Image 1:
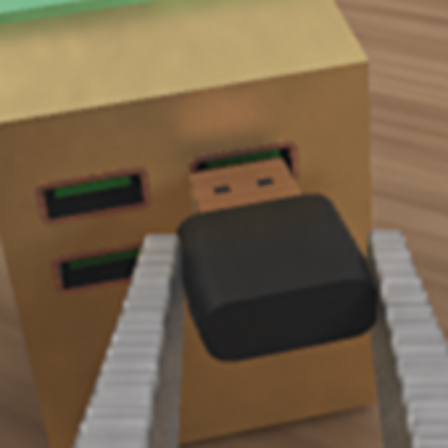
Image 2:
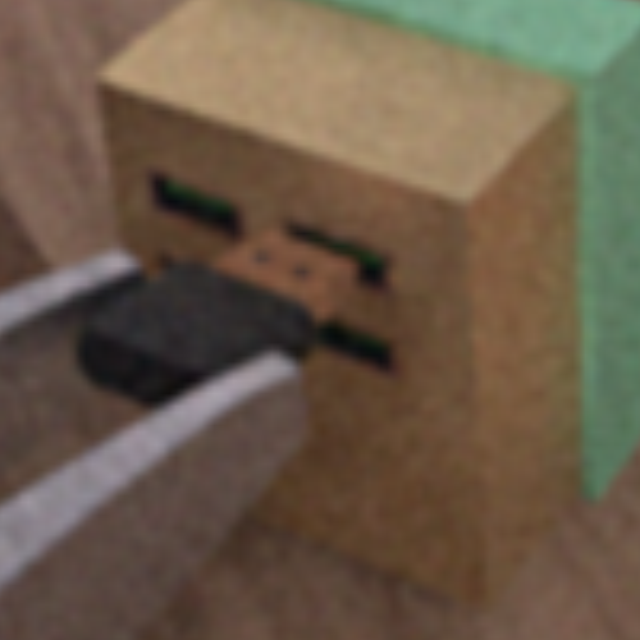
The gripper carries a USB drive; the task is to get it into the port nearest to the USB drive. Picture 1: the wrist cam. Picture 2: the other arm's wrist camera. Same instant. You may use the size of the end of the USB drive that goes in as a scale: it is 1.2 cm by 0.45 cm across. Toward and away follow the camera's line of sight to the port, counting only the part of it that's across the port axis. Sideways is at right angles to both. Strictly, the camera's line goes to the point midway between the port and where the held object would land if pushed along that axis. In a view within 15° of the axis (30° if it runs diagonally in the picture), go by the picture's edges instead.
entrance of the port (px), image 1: (244, 169)
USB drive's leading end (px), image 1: (237, 181)
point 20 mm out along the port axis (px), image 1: (279, 281)
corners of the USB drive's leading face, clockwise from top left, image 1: (188, 173), (282, 157), (285, 189), (192, 206)
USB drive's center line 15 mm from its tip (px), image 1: (261, 242)
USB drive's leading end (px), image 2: (309, 263)
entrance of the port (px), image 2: (339, 257)
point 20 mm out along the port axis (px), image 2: (235, 365)
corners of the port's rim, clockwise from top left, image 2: (290, 222), (386, 256), (389, 292), (294, 258)
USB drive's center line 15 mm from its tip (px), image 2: (230, 318)
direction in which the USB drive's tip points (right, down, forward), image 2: [0.34, -0.37, 0.86]
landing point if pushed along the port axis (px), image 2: (327, 245)
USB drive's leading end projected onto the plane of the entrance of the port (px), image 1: (232, 164)

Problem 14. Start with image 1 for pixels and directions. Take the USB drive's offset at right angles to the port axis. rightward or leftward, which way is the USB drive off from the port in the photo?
leftward

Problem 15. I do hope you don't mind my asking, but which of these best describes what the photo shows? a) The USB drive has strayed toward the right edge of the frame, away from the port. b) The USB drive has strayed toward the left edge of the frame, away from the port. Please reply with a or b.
b

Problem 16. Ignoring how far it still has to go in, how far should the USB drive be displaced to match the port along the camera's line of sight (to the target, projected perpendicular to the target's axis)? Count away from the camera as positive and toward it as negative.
+1.3 mm

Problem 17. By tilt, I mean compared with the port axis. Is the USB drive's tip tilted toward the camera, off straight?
No.

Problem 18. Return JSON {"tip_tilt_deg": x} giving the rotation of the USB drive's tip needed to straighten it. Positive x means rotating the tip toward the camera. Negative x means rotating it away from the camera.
{"tip_tilt_deg": 12}
